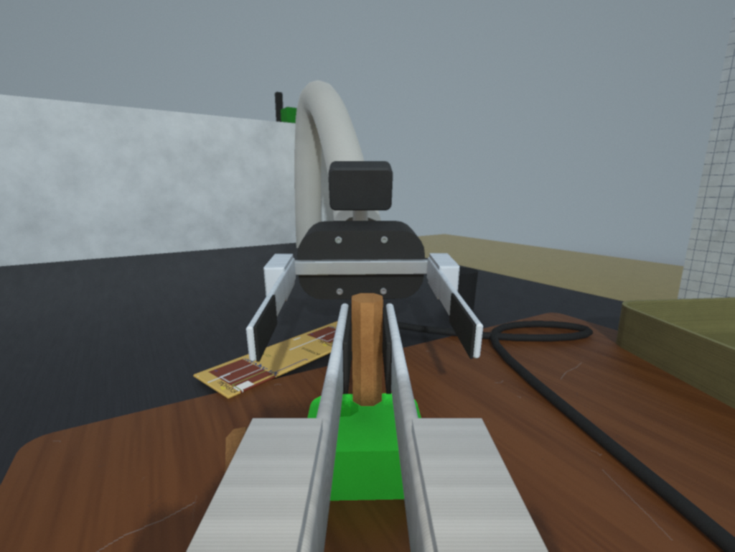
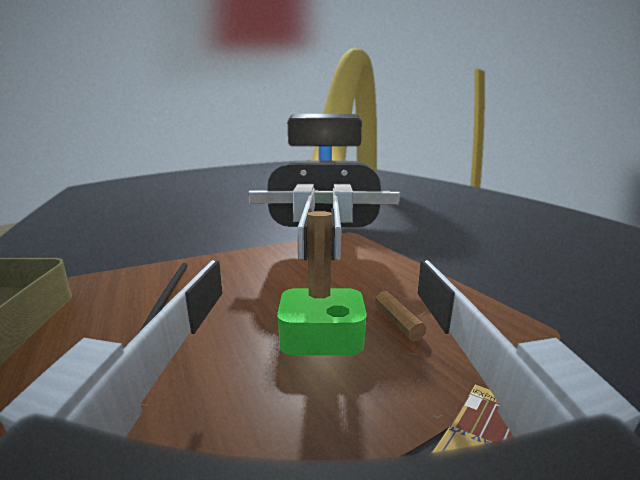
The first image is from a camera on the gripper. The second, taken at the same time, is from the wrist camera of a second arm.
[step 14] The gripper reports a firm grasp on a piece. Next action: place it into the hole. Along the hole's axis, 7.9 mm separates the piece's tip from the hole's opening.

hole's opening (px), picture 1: [344, 408]
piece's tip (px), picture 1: [367, 397]
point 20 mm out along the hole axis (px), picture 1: [343, 365]
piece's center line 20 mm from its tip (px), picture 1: [367, 353]
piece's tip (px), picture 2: [319, 293]
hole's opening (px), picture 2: [338, 311]
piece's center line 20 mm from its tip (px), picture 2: [319, 258]
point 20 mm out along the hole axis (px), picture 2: [338, 276]
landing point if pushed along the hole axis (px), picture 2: [319, 306]
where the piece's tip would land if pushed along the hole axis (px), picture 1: [367, 414]
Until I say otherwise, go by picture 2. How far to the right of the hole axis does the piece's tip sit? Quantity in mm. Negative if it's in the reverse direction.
-9.9
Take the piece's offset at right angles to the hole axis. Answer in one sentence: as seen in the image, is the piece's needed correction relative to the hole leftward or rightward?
Its needed correction is rightward.
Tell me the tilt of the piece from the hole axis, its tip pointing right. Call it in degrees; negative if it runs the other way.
0
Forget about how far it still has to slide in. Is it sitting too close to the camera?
No
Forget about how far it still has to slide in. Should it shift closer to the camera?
Yes
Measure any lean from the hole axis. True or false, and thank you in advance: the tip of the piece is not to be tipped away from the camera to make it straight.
False
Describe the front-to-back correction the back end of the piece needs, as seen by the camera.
Leaning toward the camera
